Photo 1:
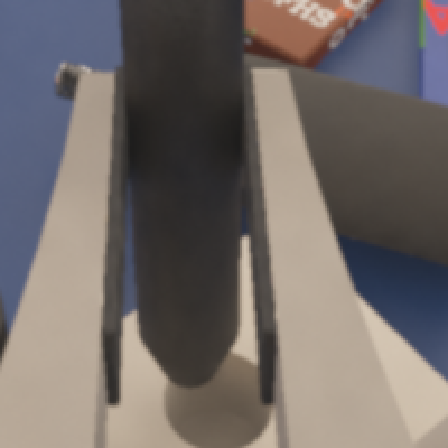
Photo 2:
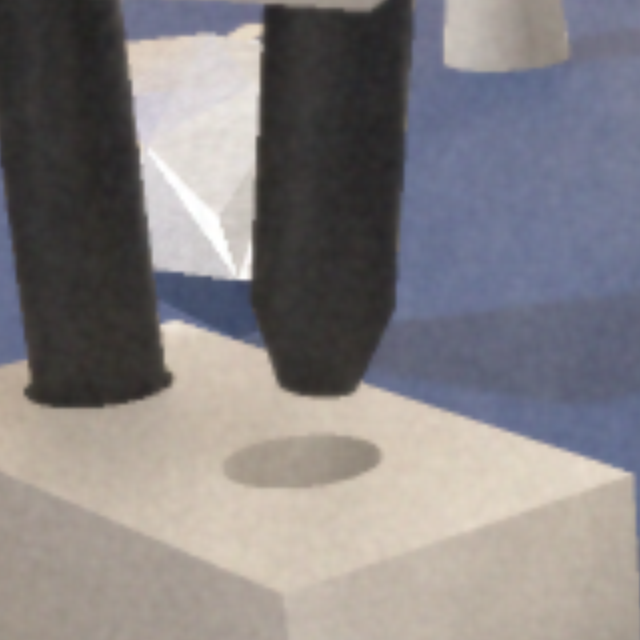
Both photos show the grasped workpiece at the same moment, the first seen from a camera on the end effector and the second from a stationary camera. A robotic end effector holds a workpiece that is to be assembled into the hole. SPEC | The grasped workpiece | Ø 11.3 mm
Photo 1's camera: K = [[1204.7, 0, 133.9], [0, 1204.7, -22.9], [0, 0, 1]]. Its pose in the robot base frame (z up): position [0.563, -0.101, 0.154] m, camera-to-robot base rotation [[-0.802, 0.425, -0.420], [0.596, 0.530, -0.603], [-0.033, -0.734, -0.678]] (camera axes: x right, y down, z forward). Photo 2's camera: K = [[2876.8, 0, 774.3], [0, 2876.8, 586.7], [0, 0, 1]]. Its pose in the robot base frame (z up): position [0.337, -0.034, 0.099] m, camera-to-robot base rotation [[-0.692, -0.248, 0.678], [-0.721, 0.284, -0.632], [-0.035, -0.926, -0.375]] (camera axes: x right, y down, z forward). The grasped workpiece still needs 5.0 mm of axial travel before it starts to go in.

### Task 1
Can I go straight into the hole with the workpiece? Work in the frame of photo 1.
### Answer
Not yet. Tilt the workpiece's top 8 degrees toward the viewer, pivoting on its tip. Move the workpiece 3.3 mm to the right and 1.5 mm toward the viewer. Then slide it straight in.
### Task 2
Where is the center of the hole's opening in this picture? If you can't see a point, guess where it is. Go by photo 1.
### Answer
(218, 400)
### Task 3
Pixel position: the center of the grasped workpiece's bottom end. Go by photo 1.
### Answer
(189, 364)
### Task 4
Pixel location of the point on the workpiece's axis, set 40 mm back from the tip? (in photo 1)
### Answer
(183, 90)
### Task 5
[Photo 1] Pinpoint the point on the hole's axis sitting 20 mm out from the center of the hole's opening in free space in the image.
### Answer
(220, 303)
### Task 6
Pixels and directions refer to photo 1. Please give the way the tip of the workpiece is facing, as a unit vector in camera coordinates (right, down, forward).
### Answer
[0.04, 0.83, 0.56]
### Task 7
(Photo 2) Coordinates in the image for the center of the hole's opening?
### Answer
(302, 461)
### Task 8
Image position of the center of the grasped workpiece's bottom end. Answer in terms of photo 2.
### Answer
(317, 385)
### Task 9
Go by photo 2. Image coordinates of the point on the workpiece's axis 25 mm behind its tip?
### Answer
(335, 69)
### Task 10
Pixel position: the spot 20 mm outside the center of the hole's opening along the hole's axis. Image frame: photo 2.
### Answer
(276, 211)
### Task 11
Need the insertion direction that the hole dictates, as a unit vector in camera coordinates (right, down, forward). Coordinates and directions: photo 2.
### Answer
[0.04, 0.93, 0.38]
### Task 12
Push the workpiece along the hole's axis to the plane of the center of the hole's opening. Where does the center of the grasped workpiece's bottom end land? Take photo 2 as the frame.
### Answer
(323, 446)
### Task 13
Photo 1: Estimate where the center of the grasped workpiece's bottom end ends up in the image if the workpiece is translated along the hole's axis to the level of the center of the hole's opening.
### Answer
(189, 387)
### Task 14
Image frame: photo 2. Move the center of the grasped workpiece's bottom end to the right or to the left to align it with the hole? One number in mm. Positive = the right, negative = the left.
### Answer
-1.8
